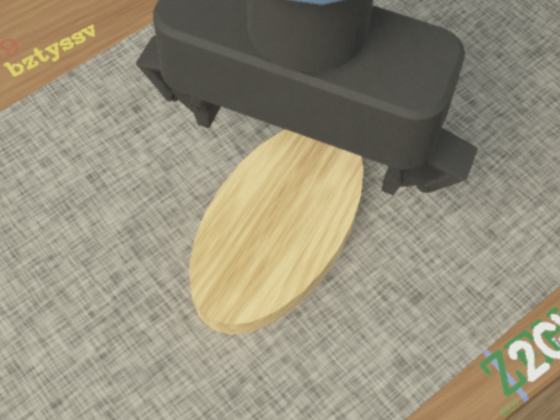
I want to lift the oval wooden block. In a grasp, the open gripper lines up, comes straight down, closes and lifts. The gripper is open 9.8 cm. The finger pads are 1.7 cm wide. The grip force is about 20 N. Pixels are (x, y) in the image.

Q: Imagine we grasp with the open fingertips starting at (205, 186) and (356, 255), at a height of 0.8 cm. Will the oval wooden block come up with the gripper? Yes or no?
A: Yes
